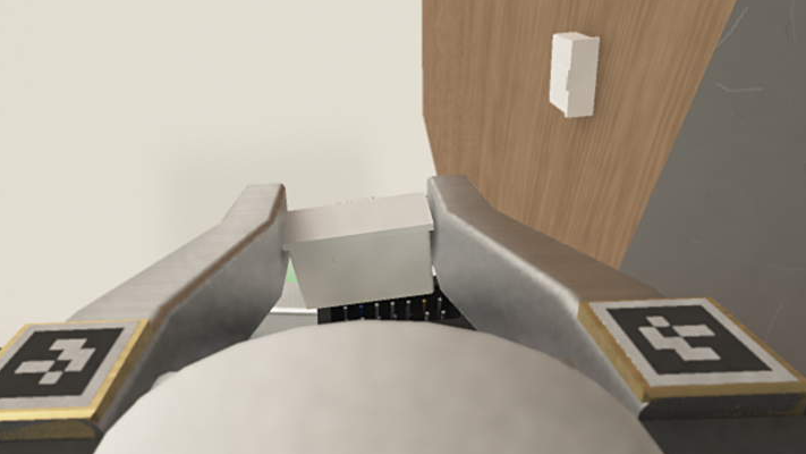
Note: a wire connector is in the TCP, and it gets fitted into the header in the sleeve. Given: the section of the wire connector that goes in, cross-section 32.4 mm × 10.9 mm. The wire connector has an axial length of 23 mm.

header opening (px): (393, 305)
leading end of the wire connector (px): (367, 285)
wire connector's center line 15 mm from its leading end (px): (360, 243)
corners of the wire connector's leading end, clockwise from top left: (305, 278), (427, 261), (434, 293), (305, 310)
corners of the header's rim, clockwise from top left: (329, 294), (451, 283), (462, 318), (331, 329)
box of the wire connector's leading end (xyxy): [305, 261, 434, 310]
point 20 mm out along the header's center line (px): (394, 250)
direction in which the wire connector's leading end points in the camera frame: [0.15, 0.79, 0.59]
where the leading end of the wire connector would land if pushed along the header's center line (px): (368, 301)
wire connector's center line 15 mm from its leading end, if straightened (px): (366, 242)

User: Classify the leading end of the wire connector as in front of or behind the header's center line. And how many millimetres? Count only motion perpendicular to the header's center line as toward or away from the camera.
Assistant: 1.3 mm behind

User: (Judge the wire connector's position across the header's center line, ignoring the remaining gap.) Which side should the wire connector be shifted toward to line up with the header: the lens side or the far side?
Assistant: the lens side

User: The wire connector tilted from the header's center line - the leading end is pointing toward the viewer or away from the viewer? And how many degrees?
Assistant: 1° away

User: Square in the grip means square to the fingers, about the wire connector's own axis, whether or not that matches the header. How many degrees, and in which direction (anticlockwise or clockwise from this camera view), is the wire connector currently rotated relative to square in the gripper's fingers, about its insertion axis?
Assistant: 2°, anticlockwise

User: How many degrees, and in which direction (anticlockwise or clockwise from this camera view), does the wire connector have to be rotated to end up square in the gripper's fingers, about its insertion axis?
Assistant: 2°, clockwise

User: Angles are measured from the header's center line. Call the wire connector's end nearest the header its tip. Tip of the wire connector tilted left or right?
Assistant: Right

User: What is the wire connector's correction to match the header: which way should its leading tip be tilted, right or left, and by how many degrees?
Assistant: Left, 6 degrees

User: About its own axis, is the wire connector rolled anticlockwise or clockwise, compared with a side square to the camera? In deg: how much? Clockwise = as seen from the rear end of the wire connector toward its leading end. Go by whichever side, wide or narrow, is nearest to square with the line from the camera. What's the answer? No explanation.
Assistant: 3° clockwise
